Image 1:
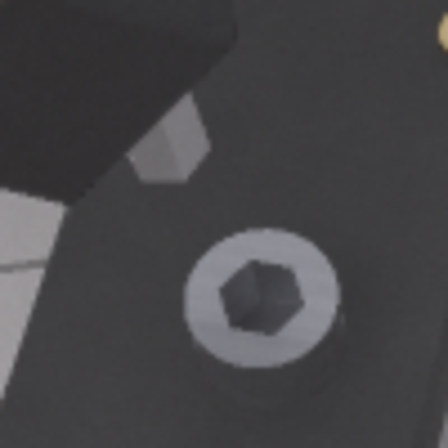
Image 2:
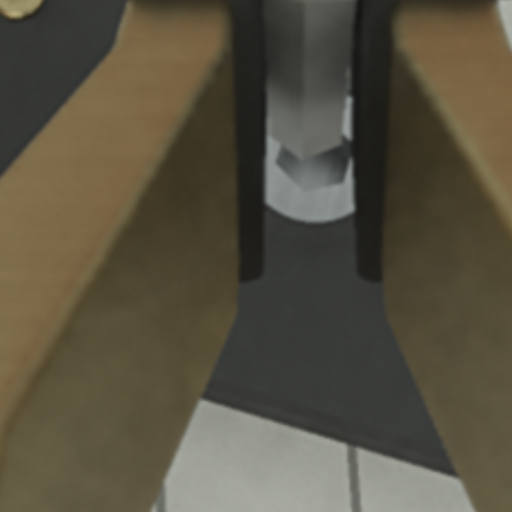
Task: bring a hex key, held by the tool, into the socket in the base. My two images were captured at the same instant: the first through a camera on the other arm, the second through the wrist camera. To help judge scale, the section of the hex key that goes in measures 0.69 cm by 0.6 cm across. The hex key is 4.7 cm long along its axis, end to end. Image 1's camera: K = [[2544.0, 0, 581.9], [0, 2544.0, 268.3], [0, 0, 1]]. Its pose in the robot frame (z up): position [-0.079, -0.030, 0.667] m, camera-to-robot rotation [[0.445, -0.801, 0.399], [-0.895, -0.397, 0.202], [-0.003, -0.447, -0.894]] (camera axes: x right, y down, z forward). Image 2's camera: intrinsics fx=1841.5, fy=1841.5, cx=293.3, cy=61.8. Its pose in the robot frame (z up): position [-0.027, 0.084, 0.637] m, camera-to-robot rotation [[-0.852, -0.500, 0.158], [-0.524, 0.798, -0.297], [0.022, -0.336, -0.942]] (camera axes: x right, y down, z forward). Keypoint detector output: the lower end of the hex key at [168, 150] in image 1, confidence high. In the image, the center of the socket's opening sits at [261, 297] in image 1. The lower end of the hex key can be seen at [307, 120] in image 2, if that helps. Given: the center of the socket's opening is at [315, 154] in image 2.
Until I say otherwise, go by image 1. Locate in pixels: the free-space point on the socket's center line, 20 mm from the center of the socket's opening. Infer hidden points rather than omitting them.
[232, 187]
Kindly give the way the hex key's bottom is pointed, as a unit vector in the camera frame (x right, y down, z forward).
[0.06, 0.46, 0.89]
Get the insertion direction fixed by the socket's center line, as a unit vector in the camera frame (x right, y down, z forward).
[0.00, 0.45, 0.89]
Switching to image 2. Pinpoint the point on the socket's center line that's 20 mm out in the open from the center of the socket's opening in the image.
[323, 85]
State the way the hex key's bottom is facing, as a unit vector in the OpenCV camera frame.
[0.00, 0.29, 0.96]
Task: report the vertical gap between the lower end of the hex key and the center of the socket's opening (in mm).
24 mm
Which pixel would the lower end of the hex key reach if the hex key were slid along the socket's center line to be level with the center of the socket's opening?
[300, 199]
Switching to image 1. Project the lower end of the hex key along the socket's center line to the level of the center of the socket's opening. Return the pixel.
[209, 286]
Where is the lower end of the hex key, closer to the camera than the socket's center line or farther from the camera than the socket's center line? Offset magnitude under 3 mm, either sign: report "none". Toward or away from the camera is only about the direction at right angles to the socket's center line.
none
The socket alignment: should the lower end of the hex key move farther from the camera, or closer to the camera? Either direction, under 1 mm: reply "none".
closer
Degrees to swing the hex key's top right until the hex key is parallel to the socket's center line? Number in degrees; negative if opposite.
3
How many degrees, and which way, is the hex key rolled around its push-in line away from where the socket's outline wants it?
10° counterclockwise.
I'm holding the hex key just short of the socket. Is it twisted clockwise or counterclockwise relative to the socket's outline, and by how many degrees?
Counterclockwise, 10 degrees.
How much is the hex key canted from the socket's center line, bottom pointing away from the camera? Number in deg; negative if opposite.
-2
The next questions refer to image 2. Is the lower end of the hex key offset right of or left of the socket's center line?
left
